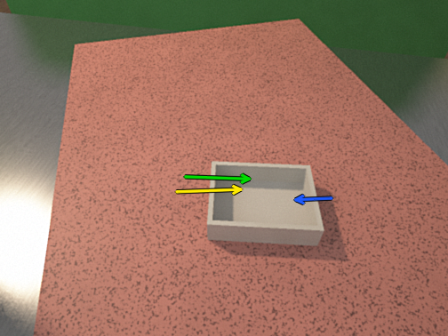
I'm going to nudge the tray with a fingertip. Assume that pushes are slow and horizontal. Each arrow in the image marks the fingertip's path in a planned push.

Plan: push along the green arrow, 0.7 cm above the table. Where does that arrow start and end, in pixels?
From (185, 176) to (249, 178)

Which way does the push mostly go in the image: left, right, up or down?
right

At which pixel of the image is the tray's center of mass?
(260, 203)

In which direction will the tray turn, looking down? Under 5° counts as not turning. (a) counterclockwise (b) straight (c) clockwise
c
